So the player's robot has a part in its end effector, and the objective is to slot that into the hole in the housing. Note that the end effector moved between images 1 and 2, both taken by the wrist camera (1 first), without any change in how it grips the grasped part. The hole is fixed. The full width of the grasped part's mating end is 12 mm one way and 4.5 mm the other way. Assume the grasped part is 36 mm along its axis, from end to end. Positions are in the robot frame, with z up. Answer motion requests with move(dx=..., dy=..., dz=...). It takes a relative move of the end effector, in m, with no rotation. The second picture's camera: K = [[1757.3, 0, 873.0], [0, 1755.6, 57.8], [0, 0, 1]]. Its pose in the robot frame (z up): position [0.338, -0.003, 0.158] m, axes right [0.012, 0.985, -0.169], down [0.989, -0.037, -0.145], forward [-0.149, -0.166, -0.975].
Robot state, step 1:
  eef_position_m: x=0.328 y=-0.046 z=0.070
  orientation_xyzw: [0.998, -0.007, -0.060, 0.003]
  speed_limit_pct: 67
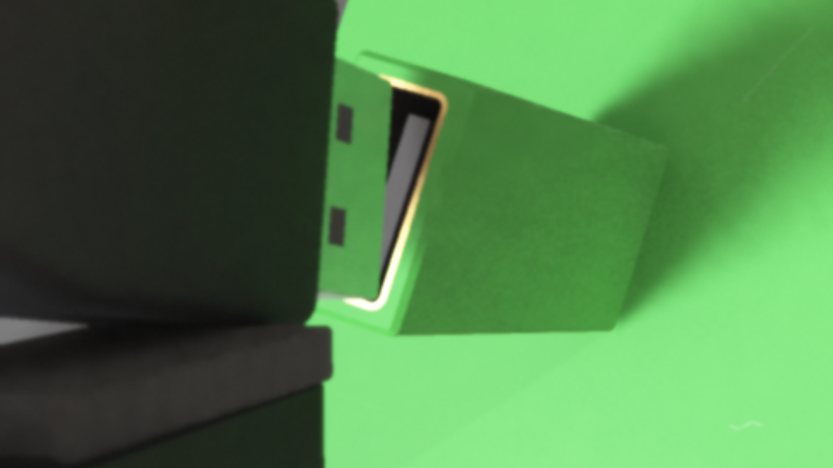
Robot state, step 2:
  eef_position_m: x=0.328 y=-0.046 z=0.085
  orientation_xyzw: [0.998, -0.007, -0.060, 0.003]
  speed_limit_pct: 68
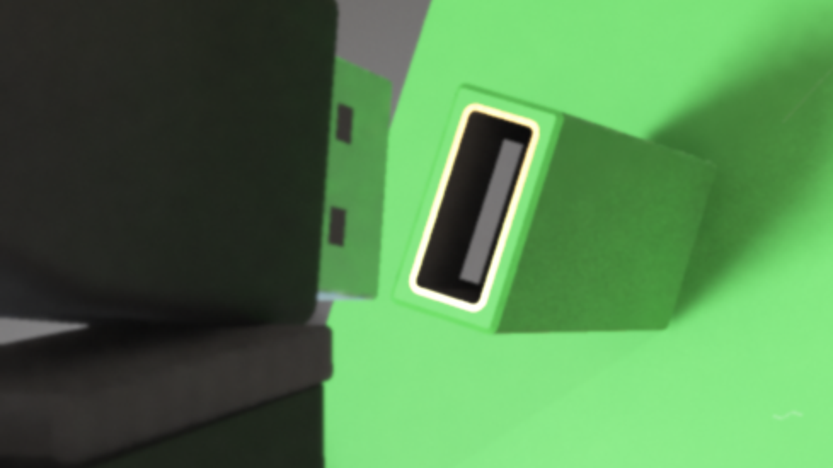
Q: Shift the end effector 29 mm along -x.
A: move(dx=-0.029, dy=0.000, dz=0.000)

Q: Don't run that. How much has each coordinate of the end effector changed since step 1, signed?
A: x=0.000 y=0.000 z=0.015
